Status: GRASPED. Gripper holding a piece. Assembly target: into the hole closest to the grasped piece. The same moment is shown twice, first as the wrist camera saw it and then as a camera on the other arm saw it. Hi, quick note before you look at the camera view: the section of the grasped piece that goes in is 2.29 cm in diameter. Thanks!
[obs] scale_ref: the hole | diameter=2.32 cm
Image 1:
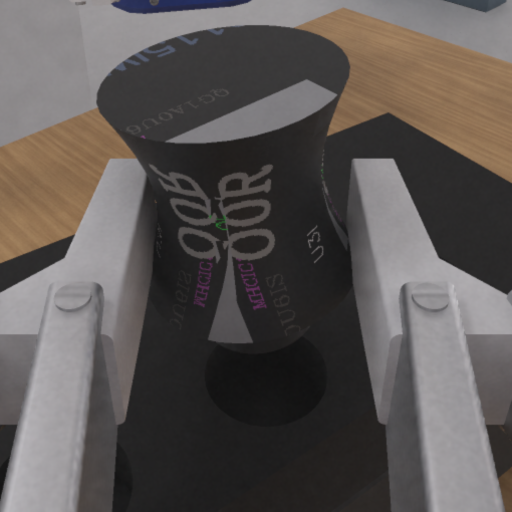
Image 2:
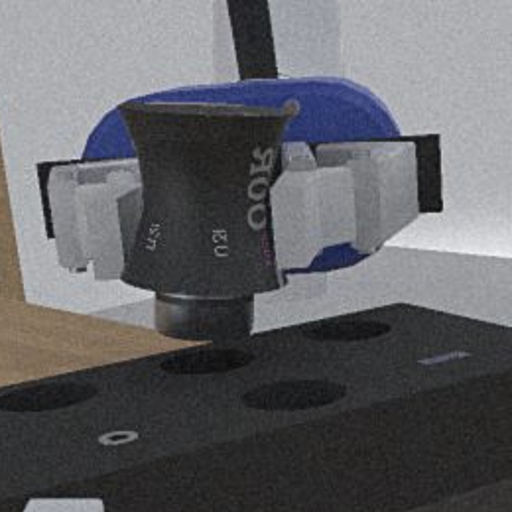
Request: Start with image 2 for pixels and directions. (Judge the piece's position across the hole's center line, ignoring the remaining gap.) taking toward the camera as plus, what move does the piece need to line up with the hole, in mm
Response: -7.4 mm
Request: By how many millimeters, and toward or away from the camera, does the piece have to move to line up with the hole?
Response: 7.4 mm away from the camera.
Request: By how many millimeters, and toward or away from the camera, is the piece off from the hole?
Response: 7.4 mm toward the camera.
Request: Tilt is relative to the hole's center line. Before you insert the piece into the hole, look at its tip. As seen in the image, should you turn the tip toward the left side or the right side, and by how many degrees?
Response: The right side, 7 degrees
